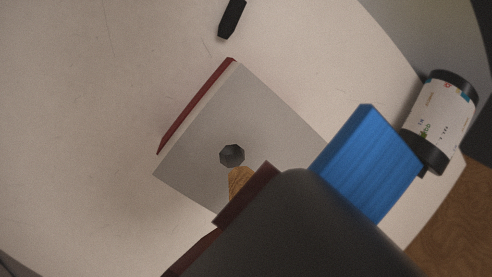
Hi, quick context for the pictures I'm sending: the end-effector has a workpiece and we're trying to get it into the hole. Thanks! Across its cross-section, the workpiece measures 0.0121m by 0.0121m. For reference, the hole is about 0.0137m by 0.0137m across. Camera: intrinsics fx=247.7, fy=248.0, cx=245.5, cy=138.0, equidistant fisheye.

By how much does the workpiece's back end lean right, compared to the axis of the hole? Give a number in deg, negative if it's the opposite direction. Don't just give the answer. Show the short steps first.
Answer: Tip at [241, 177]
10 mm back along its center line: [243, 190]
If it were straight, that would be at [245, 188]
The difference has a component of 3.2 px left
At about 2.34 px/mm, that's 3.2 / 2.34 = 1.4 mm
Its back end leans asin(1.4 / 10) = 8° that way, so its tip points right
Answer: -8
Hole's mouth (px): [232, 156]
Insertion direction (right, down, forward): [-0.19, -0.34, 0.92]
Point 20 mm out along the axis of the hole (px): [238, 173]
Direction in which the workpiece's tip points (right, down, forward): [-0.08, -0.45, 0.89]
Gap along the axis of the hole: 21.3 mm
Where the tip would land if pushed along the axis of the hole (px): [234, 158]
